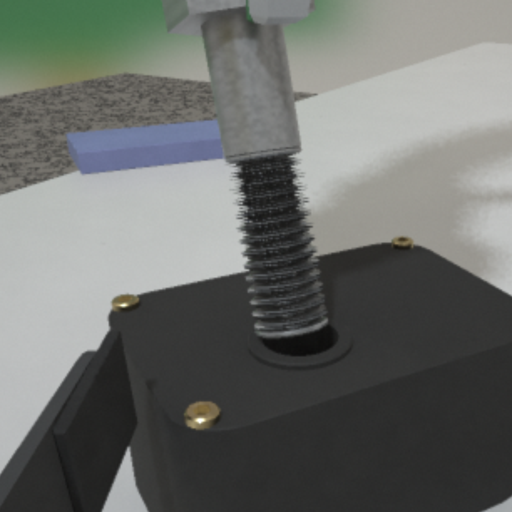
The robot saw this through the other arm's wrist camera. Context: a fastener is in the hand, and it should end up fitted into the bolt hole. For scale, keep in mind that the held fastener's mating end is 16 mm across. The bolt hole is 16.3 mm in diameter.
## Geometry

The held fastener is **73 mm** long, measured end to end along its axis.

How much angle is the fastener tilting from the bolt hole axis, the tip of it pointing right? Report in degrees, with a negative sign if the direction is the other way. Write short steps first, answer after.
Tip at (292, 329)
50 mm back along its center line: (251, 81)
If it were straight, that would be at (284, 81)
The difference has a component of 34.7 px left
At about 5.4 px/mm, that's 34.7 / 5.4 = 6.4 mm
Its tail end leans asin(6.4 / 50) = 7° that way, so its tip points right
=> 7

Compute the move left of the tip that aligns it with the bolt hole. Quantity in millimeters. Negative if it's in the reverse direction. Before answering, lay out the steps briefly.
Tip at (292, 329), bolt hole at (300, 336)
Gap along the axis ≈ 2.3 mm
Pushed straight in, it lands at (292, 338)
Its miss has a component of 7.6 px left
Scale that way ≈ 4.74 px/mm
Offset = 7.6 / 4.74 = 1.6 mm
=> -1.6

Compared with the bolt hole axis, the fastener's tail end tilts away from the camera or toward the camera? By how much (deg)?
Away, 16°

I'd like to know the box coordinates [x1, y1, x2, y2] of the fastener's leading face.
[258, 320, 326, 338]

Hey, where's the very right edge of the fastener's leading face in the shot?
(326, 323)

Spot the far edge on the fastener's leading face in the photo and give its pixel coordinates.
(293, 321)

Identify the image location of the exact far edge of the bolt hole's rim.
(299, 319)

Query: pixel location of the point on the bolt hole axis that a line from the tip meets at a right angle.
(299, 327)

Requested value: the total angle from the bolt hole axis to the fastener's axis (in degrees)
17°
